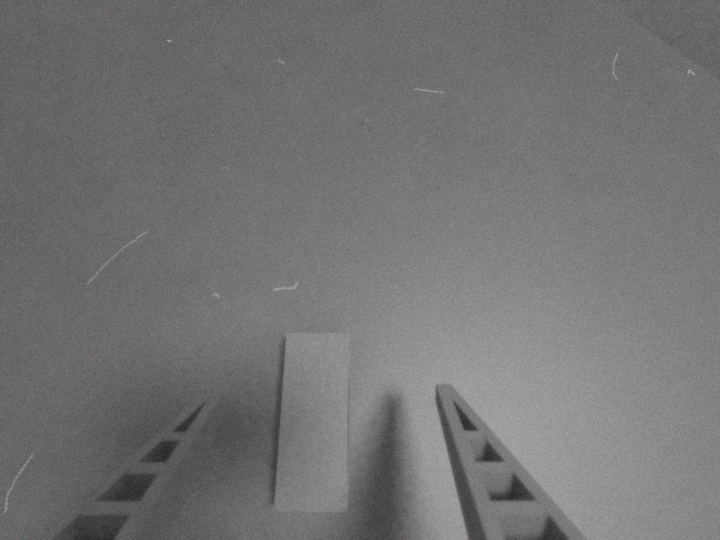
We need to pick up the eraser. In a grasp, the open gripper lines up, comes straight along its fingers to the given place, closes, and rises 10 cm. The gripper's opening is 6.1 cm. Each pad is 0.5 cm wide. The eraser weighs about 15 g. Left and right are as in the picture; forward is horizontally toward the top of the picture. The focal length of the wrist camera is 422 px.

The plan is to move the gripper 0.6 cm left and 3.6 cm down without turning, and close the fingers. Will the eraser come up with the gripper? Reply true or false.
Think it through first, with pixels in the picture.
Open fingertips: (240, 403) and (403, 403)
Their height above the table: 0.7 cm
Way in: clear.
The fingers overlap it by 1.0 cm from their tips.
Width at the pads: 2.3 cm
Once gripped, the pads press on it head-on.
Weight: about 15 g
Center of mass: (316, 416)
The pads can hold that.
Answer: true

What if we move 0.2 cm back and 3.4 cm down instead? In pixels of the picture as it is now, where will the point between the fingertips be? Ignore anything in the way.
(338, 406)

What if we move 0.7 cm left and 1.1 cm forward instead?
(308, 354)
